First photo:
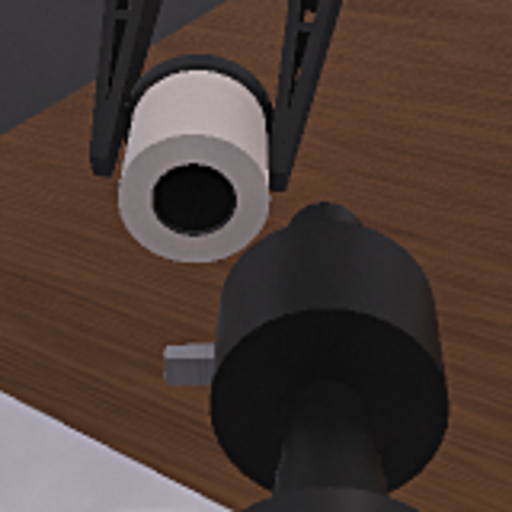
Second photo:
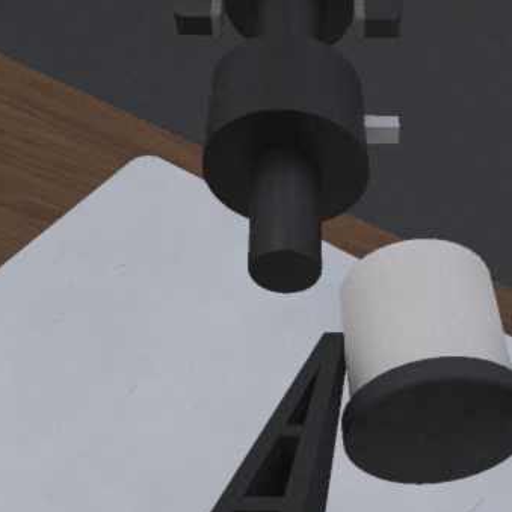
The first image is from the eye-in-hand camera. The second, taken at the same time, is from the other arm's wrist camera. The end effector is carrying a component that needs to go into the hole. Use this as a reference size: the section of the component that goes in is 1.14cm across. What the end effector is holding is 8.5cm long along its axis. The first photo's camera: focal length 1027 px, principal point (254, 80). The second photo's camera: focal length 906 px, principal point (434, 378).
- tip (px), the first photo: (324, 235)
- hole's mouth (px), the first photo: (194, 200)
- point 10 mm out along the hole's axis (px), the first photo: (191, 238)
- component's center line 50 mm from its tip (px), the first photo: (330, 481)
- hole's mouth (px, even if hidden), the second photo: (415, 294)
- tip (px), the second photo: (284, 272)
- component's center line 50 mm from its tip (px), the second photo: (288, 54)
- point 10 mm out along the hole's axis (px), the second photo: (407, 246)
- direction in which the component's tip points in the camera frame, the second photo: [0.07, 0.86, -0.51]
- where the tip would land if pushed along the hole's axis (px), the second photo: (287, 311)
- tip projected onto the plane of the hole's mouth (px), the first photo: (320, 205)
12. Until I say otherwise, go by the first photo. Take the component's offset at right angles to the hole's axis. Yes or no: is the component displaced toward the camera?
No
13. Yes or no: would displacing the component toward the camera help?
Yes
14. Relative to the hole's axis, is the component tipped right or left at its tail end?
left
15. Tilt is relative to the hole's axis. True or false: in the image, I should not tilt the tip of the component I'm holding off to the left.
False
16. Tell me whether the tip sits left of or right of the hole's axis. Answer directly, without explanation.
right
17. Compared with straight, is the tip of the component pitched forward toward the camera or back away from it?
The tip is pitched back away from the camera.
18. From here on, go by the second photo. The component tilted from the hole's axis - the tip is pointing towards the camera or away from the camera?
away
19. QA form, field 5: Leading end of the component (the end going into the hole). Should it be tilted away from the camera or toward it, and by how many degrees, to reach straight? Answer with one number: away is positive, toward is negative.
-5.2°
